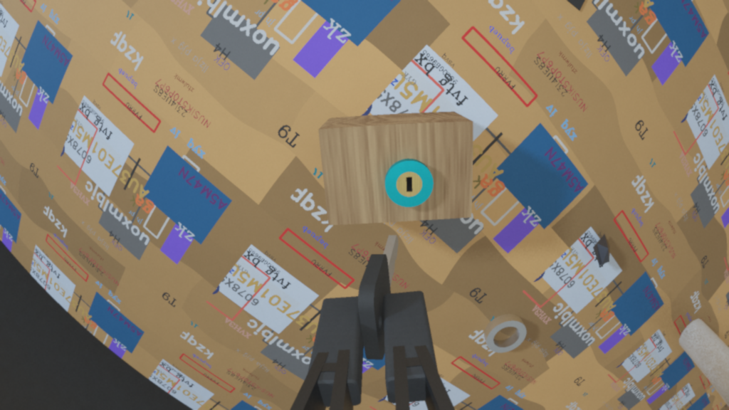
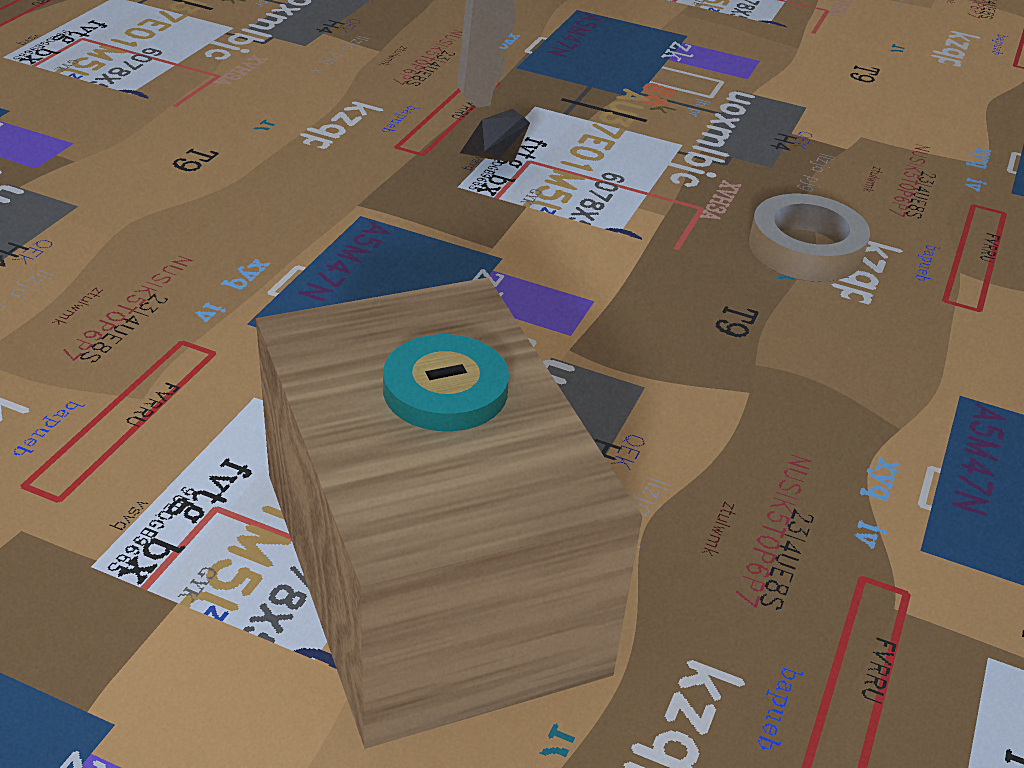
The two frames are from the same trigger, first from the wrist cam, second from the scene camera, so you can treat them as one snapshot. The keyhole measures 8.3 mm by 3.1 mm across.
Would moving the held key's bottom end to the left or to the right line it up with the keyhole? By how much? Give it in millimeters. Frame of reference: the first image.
11.0 mm right
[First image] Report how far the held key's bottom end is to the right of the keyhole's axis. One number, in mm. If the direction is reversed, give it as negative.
-11.0
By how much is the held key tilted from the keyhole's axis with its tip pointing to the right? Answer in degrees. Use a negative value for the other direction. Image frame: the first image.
9
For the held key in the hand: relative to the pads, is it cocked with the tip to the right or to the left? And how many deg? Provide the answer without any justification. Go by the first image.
9° right
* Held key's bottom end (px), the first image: [394, 241]
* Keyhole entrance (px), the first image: [409, 184]
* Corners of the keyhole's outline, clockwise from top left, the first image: [406, 177], [412, 176], [412, 191], [406, 191]
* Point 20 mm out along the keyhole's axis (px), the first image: [412, 196]
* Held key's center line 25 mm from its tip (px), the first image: [384, 277]
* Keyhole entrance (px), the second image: [446, 372]
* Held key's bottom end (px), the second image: [480, 101]
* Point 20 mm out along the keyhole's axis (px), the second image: [449, 293]
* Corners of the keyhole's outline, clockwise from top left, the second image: [424, 371], [462, 364], [467, 373], [429, 380]
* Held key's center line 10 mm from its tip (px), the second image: [486, 50]
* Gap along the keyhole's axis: 66.8 mm
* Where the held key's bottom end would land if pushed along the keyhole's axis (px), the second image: [465, 405]
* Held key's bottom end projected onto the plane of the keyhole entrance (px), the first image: [388, 185]
